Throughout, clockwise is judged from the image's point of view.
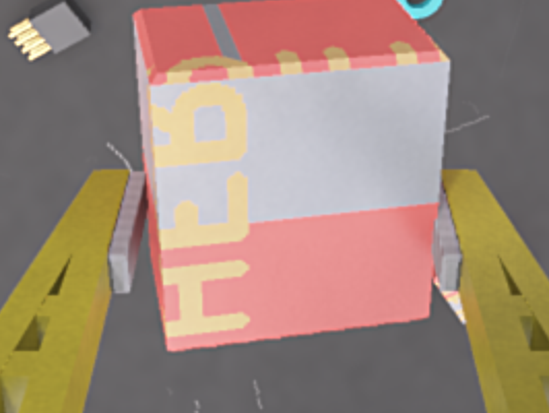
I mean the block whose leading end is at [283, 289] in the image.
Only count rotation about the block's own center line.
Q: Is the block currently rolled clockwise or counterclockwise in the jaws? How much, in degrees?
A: 11.8° counterclockwise
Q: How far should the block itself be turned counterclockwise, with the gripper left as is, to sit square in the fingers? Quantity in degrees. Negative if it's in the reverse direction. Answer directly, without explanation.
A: -11.8
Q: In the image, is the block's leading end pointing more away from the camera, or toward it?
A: Away
